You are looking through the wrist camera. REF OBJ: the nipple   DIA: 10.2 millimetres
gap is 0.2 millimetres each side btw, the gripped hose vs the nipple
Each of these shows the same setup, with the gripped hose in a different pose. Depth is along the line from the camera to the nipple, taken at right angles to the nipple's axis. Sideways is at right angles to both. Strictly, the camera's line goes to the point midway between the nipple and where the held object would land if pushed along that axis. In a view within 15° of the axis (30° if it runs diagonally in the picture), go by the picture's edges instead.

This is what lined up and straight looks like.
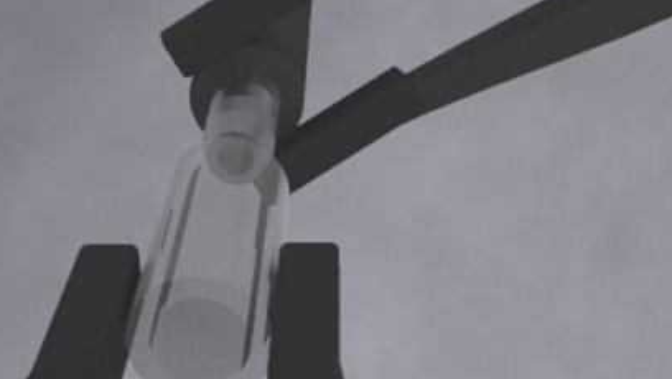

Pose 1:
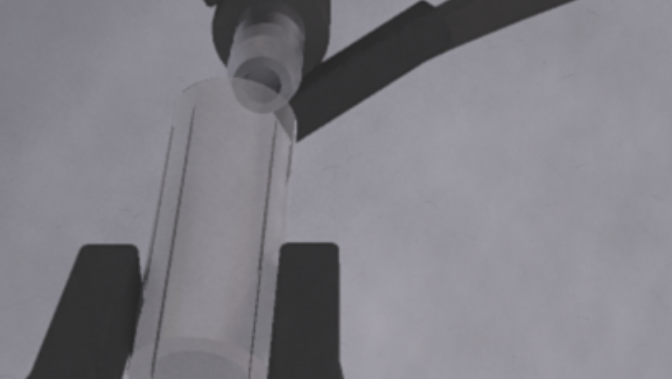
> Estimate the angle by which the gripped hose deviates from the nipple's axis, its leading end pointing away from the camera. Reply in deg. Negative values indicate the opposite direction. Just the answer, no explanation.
-25
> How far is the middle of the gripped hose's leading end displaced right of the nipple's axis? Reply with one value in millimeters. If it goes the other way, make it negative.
-2.7
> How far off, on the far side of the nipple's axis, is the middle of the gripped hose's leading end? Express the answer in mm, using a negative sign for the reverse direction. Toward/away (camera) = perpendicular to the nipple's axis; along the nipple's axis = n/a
+0.7
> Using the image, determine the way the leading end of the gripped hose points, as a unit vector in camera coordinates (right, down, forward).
[0.05, -0.81, 0.58]

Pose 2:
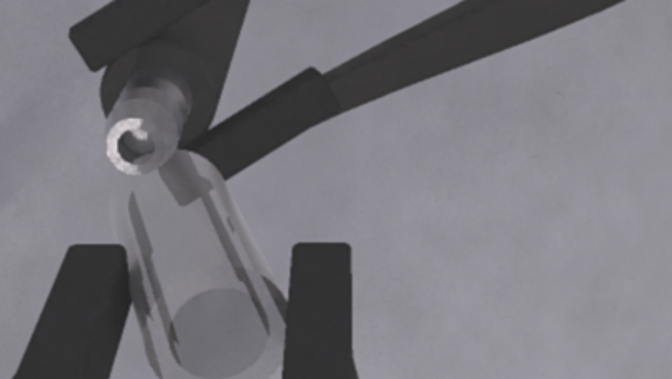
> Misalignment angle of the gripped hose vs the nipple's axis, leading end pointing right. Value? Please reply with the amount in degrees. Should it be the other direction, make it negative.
-14
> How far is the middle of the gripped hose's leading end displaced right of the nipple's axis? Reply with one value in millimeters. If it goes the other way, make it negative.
+6.9
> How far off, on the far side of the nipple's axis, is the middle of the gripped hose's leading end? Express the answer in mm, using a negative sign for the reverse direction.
+2.6
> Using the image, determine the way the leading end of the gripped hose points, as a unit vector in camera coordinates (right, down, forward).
[-0.25, -0.42, 0.87]

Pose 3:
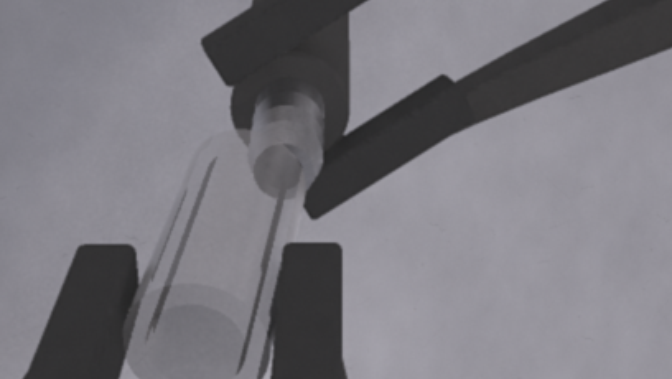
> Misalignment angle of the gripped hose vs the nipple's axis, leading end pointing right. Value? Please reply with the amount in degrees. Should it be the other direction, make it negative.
+4
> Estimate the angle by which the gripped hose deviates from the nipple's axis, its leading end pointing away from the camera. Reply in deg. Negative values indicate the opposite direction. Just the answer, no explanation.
-3
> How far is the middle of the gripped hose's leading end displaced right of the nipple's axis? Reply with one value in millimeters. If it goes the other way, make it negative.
-4.6
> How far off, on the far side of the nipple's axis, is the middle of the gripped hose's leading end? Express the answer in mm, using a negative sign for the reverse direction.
+1.1
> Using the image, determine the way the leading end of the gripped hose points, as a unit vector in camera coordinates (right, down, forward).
[0.08, -0.53, 0.84]

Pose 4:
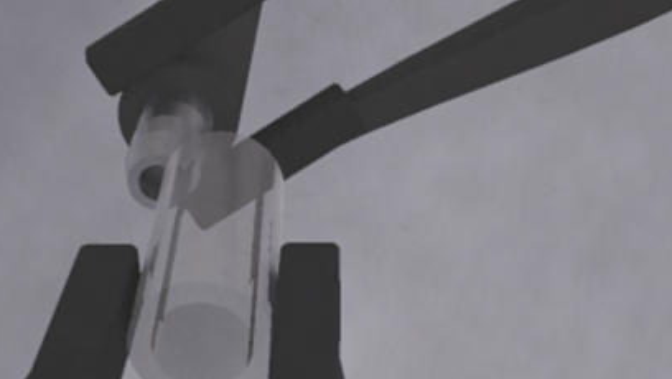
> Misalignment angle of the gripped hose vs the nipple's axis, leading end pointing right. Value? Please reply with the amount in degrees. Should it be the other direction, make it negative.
-2
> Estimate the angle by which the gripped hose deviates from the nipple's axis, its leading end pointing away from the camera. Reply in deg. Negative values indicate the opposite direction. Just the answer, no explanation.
-1
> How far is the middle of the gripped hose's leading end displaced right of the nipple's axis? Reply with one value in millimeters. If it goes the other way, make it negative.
+8.2
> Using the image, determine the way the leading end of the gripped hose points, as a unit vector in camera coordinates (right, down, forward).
[-0.01, -0.52, 0.85]

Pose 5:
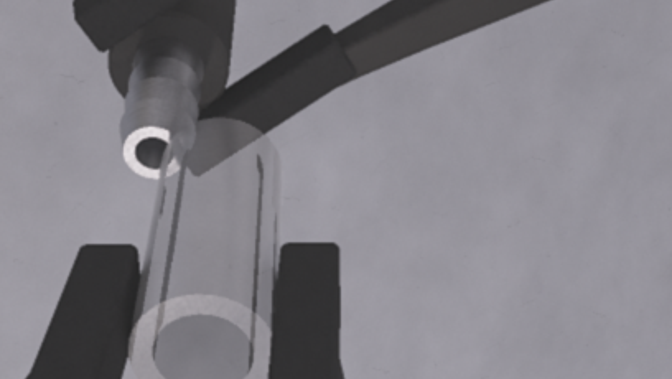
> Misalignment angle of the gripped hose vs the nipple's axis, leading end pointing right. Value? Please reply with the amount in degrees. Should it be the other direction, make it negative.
0
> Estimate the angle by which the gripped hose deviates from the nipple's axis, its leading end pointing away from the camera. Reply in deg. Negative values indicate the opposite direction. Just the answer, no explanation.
+3
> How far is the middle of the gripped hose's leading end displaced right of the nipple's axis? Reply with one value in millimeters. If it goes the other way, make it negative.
+9.0
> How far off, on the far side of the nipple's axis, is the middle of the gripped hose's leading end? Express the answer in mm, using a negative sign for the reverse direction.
-1.7
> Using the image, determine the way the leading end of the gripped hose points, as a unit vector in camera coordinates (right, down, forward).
[-0.02, -0.59, 0.80]

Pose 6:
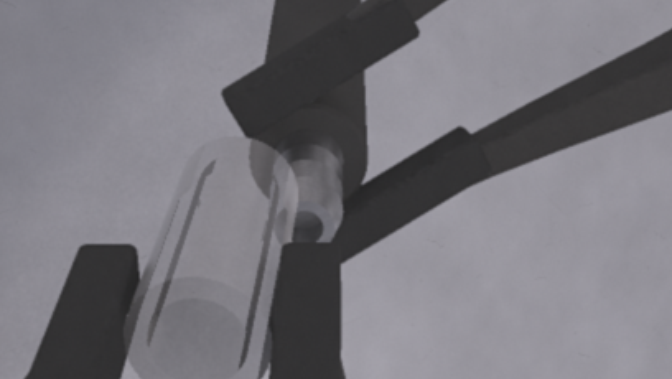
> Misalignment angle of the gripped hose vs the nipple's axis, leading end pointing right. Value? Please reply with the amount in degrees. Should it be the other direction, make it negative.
+2
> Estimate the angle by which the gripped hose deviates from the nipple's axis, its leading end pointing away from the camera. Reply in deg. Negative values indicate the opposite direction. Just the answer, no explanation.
0
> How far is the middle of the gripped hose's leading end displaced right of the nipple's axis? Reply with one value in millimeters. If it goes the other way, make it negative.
-9.1
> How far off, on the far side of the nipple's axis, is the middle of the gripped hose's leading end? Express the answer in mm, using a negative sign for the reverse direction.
-4.3
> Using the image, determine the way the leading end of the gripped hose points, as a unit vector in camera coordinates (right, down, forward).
[0.05, -0.49, 0.87]

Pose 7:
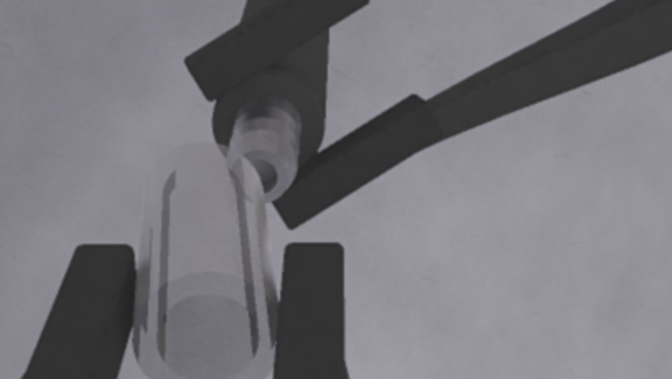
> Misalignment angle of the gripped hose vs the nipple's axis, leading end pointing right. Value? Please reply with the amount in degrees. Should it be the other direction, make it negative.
-7
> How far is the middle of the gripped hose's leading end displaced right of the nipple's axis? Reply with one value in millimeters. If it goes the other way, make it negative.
-6.7
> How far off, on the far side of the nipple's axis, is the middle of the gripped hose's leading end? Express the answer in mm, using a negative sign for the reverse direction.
0.0
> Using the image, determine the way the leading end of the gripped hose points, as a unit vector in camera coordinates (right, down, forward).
[-0.10, -0.46, 0.88]
